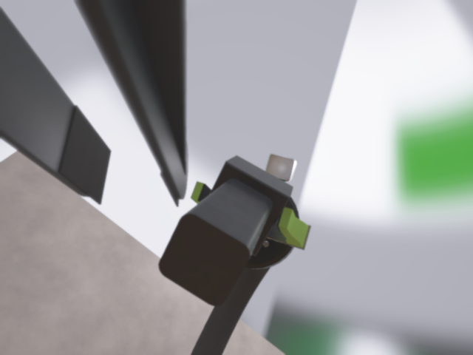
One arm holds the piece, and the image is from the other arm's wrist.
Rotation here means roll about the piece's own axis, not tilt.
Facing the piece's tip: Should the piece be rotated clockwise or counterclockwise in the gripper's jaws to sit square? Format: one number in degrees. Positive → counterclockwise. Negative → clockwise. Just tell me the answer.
15
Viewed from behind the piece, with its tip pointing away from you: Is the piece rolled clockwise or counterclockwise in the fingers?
Counterclockwise
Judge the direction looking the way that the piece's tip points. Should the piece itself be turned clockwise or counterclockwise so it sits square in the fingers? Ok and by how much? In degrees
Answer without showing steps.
Clockwise, 15°
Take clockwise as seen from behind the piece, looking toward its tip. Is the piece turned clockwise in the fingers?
No
